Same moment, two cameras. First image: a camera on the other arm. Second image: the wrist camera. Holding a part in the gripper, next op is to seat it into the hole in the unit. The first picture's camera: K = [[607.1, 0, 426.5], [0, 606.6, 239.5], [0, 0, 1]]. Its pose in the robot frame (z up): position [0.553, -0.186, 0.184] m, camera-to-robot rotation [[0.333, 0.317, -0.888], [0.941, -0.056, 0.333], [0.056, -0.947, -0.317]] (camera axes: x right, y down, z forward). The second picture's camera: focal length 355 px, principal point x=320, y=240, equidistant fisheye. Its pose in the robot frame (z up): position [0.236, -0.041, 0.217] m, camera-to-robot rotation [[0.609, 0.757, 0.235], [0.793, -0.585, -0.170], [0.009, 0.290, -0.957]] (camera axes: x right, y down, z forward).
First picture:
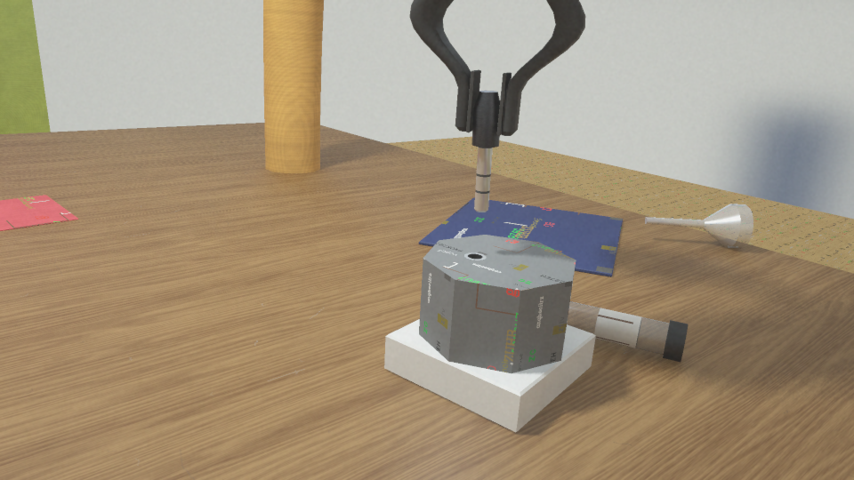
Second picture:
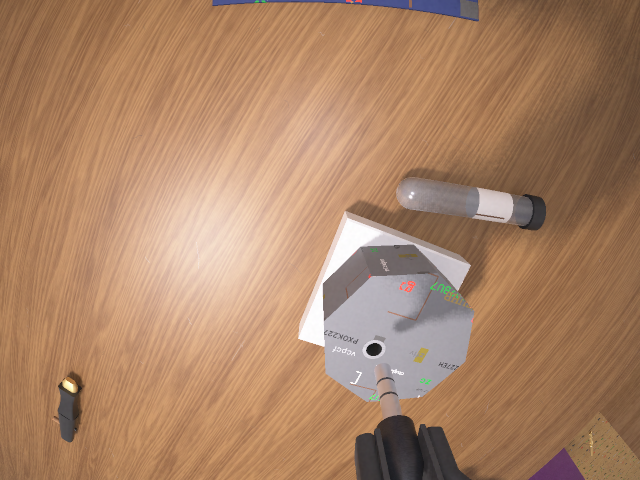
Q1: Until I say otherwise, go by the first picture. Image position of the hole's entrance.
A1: x=475, y=256
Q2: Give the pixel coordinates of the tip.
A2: x=481, y=211
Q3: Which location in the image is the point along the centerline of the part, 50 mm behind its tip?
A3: x=488, y=97
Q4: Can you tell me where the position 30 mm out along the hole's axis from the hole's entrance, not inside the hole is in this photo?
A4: x=480, y=192
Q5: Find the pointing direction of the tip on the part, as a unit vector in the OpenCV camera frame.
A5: [-0.03, 0.94, 0.35]
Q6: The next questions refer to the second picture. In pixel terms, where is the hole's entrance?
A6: x=374, y=349
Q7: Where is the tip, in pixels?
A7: x=382, y=368
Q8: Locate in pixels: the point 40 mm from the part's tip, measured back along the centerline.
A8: x=400, y=452
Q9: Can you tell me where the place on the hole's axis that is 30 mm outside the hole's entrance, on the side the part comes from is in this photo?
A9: x=385, y=395
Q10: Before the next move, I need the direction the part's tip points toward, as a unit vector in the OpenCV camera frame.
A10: [0.01, -0.32, 0.95]
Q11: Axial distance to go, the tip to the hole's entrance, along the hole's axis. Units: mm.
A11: 20.0 mm
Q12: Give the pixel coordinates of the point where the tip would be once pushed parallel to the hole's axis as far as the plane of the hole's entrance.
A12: x=374, y=339
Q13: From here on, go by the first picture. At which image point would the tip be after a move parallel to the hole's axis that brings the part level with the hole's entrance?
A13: x=477, y=252
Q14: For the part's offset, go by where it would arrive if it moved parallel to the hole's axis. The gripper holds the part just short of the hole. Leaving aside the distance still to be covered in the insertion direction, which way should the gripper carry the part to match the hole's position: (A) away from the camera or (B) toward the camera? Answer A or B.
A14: B
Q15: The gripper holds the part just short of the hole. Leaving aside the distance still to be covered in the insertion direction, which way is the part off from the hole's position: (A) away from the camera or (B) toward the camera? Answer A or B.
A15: A
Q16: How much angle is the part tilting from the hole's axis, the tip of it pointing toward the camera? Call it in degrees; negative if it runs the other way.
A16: -2
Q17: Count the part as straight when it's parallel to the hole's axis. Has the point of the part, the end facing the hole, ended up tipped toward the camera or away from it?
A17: Away from it
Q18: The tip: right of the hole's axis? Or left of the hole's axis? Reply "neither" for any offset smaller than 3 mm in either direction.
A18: neither
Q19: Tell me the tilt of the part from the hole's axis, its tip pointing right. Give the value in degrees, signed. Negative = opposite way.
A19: 1
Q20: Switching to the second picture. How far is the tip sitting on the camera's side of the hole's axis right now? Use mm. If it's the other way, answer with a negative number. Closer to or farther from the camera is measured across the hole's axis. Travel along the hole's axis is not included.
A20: 5.1
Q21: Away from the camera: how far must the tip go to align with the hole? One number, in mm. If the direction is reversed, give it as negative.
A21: 5.1
